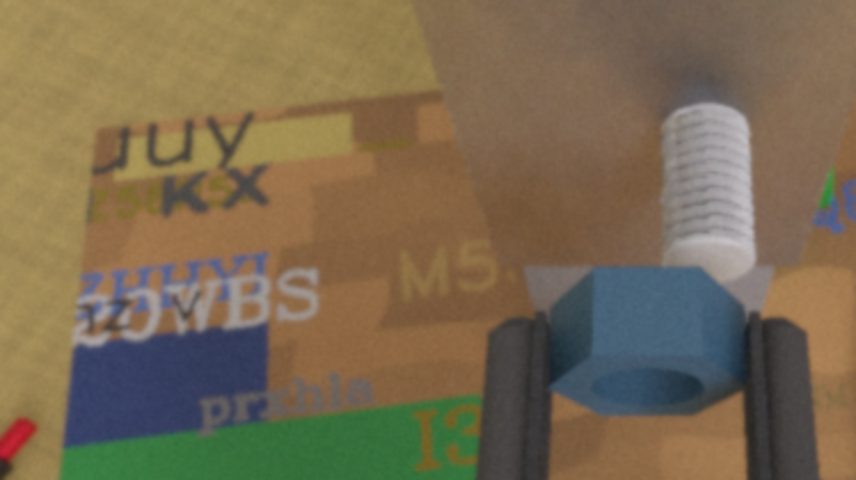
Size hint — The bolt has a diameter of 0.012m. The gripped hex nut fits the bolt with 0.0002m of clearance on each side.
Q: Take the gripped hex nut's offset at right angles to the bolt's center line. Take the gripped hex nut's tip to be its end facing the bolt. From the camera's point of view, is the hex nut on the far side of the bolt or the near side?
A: The near side
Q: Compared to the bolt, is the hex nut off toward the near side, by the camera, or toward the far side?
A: Toward the near side, 7 mm.
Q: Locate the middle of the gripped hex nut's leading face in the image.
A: [647, 304]
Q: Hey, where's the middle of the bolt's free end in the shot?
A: [708, 263]
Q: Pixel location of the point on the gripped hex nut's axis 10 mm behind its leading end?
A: [647, 386]
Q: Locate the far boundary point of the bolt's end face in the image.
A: [707, 284]
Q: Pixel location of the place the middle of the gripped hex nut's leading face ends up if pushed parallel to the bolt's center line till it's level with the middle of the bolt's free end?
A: [647, 237]
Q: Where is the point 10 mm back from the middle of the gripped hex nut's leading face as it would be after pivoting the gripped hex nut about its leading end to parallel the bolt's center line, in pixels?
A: [647, 386]
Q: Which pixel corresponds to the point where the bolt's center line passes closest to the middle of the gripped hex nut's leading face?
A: [710, 327]
